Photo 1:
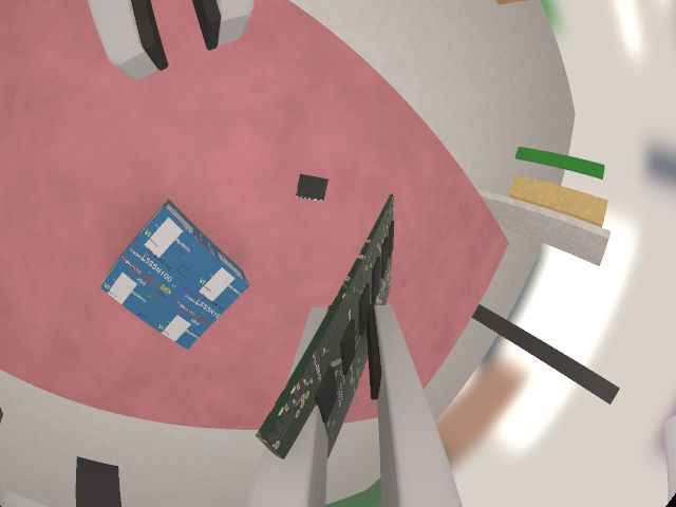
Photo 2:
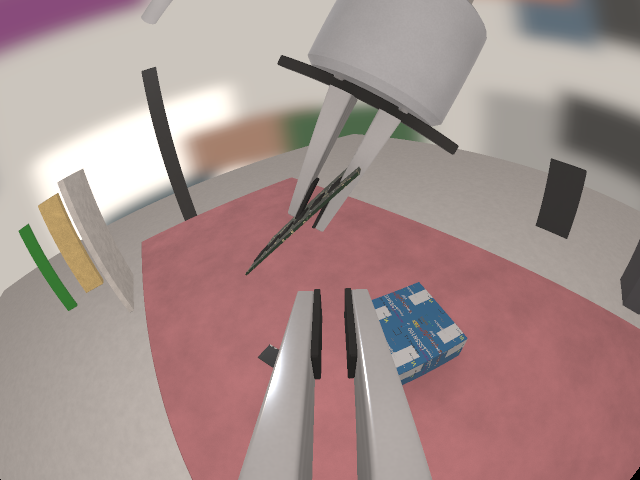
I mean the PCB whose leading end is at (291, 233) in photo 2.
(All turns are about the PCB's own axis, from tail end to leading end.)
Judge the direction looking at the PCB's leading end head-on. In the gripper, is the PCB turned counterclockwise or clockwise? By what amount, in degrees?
Clockwise, 19 degrees
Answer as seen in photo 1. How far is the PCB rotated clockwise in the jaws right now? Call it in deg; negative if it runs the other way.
19
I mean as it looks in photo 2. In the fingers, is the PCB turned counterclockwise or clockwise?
Clockwise
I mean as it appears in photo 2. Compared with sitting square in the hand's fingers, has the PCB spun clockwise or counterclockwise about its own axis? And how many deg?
Clockwise, 19 degrees
